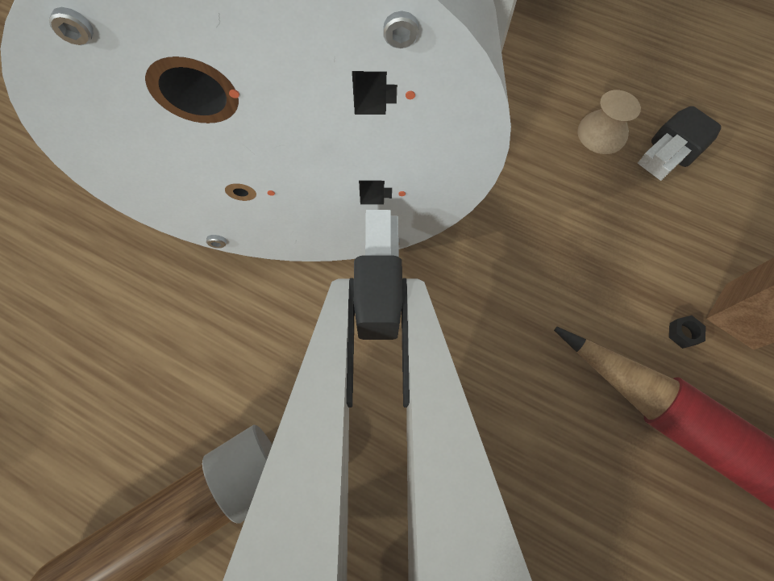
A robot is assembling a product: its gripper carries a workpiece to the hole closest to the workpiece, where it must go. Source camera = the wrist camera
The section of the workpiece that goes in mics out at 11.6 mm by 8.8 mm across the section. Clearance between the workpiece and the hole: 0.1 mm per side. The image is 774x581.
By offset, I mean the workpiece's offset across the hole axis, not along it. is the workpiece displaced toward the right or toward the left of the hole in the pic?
toward the right
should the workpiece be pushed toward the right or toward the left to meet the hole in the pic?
toward the left
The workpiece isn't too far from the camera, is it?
Yes, it is.
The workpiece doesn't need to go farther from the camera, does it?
No, it doesn't.
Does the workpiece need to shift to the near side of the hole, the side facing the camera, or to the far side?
near
